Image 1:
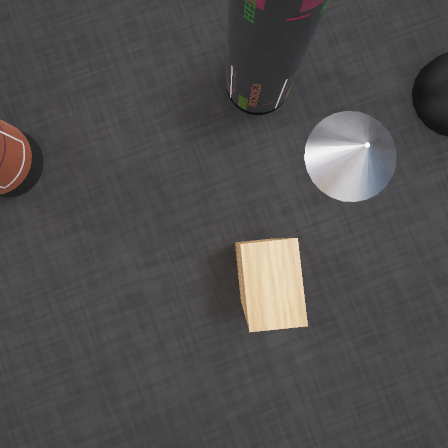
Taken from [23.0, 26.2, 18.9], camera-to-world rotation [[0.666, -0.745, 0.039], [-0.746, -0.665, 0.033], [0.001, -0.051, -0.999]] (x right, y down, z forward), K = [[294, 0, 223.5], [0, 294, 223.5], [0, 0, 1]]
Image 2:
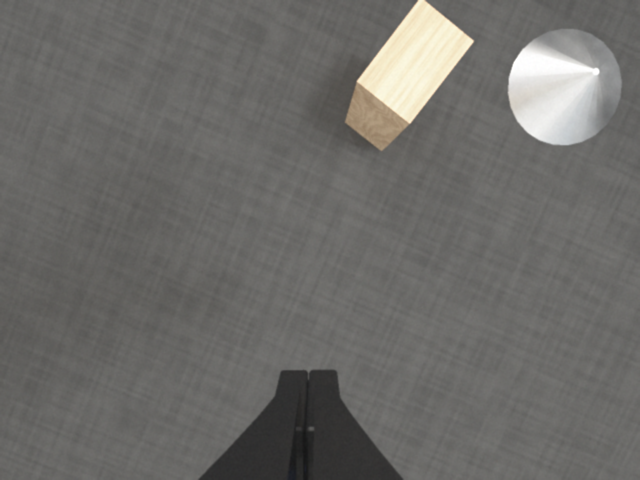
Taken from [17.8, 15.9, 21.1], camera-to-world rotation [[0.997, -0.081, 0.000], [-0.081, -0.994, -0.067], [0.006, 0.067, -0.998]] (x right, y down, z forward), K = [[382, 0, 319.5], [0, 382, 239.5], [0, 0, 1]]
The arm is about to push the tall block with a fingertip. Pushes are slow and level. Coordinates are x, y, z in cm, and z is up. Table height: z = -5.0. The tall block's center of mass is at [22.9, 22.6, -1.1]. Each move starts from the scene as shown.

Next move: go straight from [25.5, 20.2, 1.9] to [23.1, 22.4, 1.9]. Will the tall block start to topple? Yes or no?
Yes

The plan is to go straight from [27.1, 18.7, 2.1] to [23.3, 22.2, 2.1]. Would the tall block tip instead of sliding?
Yes
